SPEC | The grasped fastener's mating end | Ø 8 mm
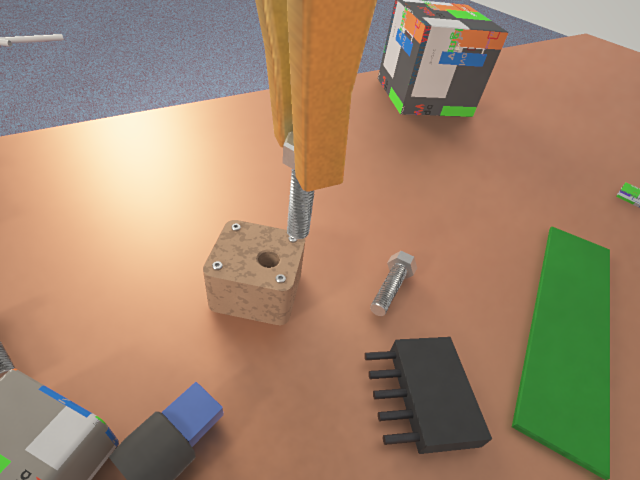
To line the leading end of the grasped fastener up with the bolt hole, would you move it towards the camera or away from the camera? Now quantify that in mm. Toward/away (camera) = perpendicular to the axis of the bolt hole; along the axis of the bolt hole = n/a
away, 12.4 mm
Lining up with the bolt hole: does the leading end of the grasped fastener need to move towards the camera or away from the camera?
away
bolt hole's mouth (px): x=268, y=258
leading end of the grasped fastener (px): x=297, y=232
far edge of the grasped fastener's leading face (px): x=298, y=224
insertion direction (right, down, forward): [-0.12, 0.71, 0.70]
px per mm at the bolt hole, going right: 2.4
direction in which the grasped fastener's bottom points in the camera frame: [-0.12, 0.71, 0.70]
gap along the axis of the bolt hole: 28.4 mm
